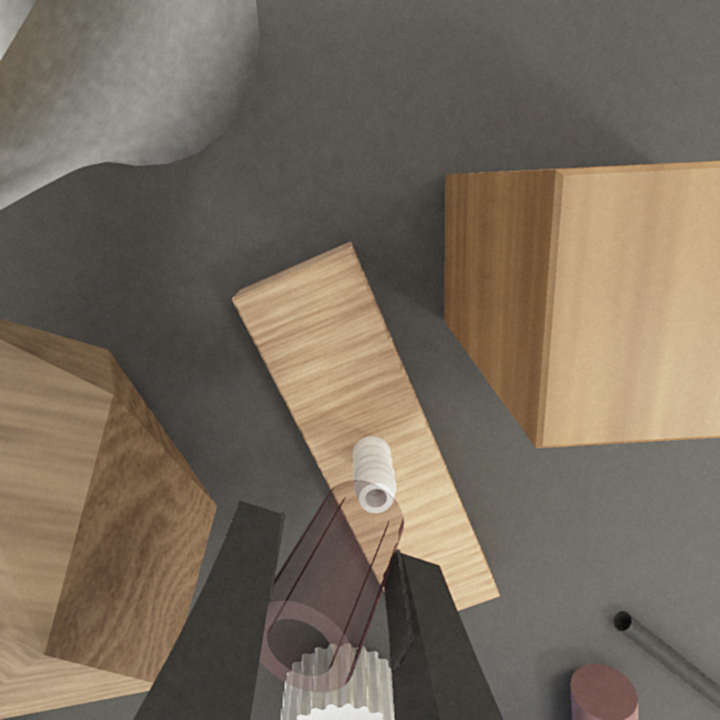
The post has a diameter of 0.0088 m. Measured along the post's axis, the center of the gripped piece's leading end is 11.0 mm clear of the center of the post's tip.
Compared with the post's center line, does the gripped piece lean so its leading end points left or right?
Right

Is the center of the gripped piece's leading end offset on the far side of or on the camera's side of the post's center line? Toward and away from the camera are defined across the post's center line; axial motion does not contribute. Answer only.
Camera's side

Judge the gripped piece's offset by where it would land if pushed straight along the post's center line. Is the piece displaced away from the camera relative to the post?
No

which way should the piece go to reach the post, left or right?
right

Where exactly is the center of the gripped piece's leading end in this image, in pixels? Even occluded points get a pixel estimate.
(363,515)

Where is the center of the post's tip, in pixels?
(376,498)

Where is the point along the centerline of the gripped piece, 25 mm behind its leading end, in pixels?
(309,628)

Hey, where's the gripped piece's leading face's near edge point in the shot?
(360,479)

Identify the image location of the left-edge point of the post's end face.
(359,499)

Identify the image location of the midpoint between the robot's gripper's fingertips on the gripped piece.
(335,544)

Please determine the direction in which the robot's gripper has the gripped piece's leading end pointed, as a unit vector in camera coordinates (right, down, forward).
[0.29, -0.33, 0.90]

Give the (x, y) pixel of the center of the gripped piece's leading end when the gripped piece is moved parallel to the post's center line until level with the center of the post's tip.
(361,481)

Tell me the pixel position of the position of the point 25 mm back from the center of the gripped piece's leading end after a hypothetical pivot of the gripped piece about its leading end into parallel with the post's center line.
(371,633)
